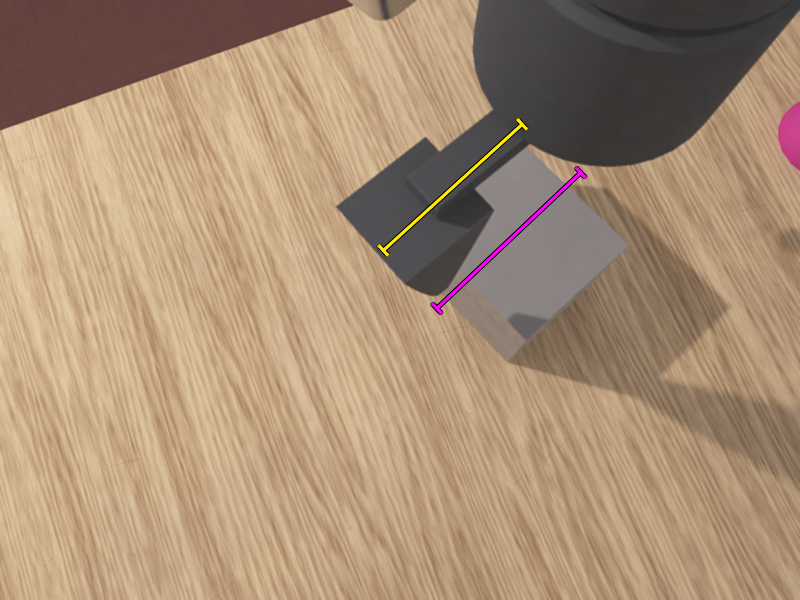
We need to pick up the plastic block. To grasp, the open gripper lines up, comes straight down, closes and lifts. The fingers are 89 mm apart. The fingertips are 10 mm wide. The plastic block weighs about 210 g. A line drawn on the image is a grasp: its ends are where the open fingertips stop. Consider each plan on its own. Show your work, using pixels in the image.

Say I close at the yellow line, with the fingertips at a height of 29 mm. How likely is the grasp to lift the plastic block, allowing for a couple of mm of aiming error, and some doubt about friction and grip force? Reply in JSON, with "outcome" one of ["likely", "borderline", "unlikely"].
Open fingertips: (383, 250) and (522, 124)
Way in: clear.
The fingers overlap it by 23 mm from their tips.
Width at the pads: 59 mm
Once gripped, the pads press on it head-on.
Weight: about 210 g
Center of mass: (505, 247), 36 mm horizontally from the middle of where it's gripped
The pads can hold that.
Answer: {"outcome": "likely"}

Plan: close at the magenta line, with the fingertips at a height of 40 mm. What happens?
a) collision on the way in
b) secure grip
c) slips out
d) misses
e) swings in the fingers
Open fingertips: (436, 308) and (580, 172)
Way in: clear.
The fingers overlap it by 12 mm from their tips.
Width at the pads: 59 mm
Once gripped, the pads press on it head-on.
Weight: about 210 g
Center of mass: (505, 247), 1 mm horizontally from the middle of where it's gripped
The pads can hold that.
Answer: b
